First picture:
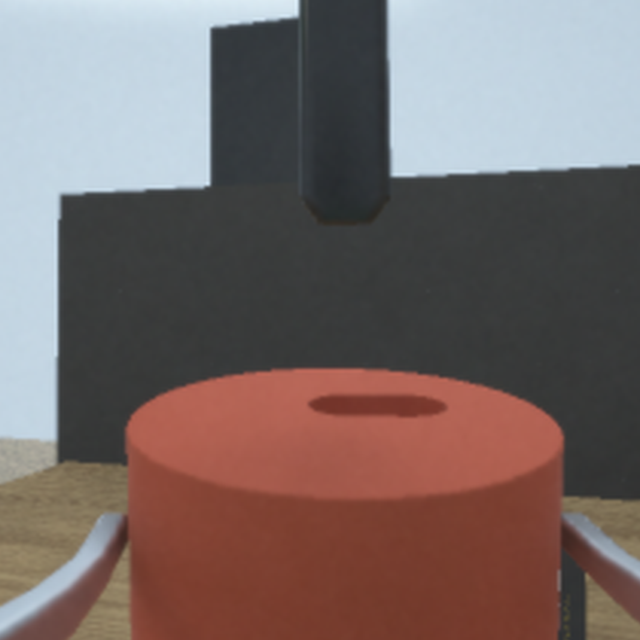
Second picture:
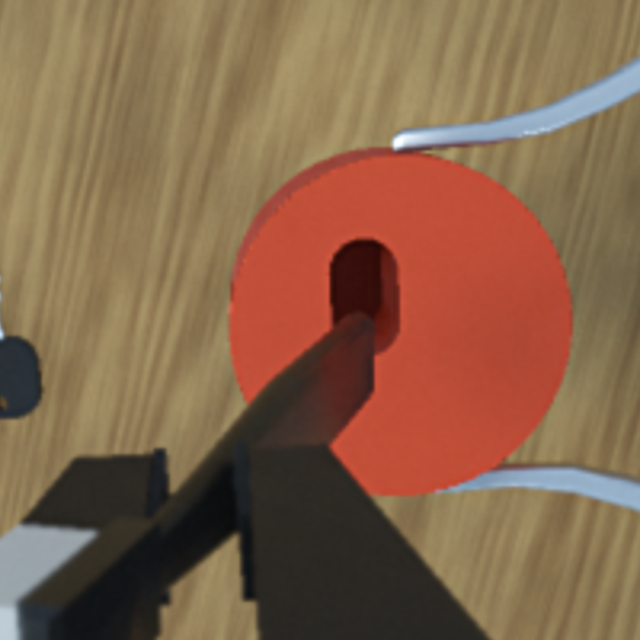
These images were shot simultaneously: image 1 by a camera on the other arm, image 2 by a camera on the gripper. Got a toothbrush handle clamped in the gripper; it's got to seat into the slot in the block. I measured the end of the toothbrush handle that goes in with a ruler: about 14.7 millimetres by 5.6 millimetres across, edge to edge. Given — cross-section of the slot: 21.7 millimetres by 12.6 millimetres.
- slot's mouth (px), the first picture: (377, 405)
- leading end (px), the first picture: (345, 222)
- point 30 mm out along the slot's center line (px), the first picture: (378, 214)
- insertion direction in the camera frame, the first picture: [0.00, 1.00, 0.08]
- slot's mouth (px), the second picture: (364, 297)
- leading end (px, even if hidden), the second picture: (362, 353)
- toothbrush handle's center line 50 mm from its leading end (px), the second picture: (294, 421)
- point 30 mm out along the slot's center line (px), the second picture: (380, 323)
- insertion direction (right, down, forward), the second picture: [-0.02, -0.09, 1.00]
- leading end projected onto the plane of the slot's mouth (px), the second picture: (349, 326)
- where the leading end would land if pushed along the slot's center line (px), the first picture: (344, 399)

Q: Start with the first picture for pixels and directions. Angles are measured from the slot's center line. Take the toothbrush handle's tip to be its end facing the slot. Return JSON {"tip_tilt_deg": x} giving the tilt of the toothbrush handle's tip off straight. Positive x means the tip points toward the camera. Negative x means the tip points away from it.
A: {"tip_tilt_deg": 15}

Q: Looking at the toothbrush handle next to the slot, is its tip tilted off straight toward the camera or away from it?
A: Its tip is tilted off toward the camera.

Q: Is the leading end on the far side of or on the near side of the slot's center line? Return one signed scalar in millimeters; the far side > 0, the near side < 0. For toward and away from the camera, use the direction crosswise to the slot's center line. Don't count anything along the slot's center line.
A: +2.8

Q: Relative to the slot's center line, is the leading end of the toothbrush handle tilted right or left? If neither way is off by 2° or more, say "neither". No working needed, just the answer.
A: neither

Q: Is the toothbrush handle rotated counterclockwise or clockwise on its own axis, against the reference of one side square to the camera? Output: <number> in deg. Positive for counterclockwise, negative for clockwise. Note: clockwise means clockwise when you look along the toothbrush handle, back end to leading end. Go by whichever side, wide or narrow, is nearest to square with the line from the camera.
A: 0

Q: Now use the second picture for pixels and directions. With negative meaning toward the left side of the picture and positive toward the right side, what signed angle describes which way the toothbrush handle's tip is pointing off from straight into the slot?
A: +15°

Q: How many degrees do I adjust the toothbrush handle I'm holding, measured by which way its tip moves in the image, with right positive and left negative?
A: -15°
